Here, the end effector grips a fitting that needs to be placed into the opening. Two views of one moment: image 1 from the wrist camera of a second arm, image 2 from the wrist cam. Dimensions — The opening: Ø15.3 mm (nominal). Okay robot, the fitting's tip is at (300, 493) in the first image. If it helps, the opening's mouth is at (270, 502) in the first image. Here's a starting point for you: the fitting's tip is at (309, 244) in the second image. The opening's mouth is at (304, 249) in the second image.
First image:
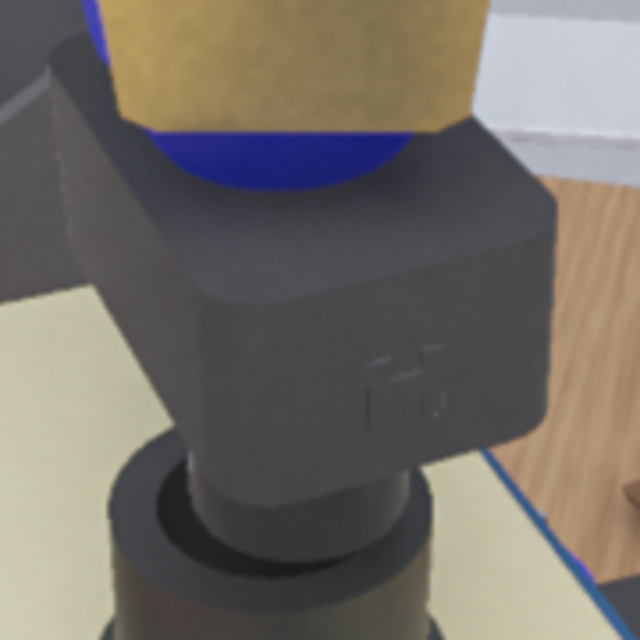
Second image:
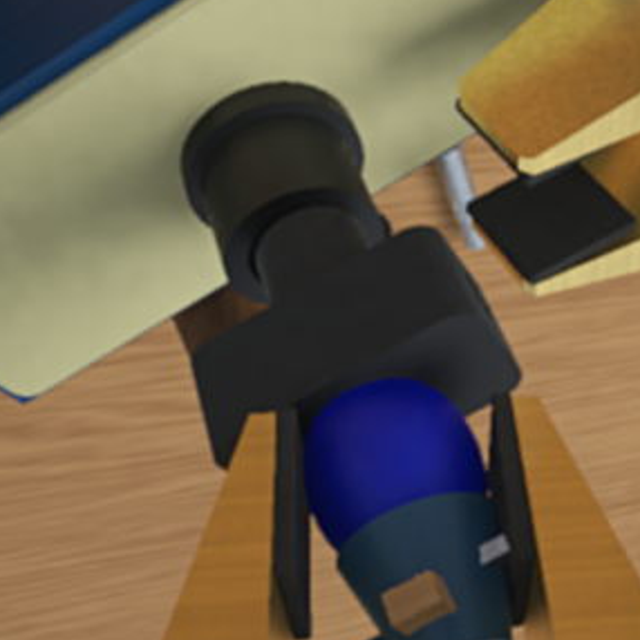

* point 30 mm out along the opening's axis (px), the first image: (266, 98)
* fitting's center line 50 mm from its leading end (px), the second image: (441, 602)
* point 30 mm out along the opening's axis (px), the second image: (372, 434)
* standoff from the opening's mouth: 1.2 mm
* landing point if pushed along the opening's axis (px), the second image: (306, 238)
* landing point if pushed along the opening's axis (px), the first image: (300, 507)

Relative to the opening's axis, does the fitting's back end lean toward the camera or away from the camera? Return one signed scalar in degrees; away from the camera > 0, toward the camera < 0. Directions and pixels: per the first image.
0

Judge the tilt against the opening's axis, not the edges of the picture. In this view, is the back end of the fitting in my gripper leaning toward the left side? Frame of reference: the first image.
Yes

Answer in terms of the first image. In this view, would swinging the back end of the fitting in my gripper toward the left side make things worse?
Yes

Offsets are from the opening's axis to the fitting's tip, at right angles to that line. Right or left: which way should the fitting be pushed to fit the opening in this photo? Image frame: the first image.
It should be pushed to the left.

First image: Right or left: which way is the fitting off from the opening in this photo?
It's off to the right.

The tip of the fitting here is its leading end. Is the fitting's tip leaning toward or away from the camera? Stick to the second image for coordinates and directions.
It's leaning toward the camera.
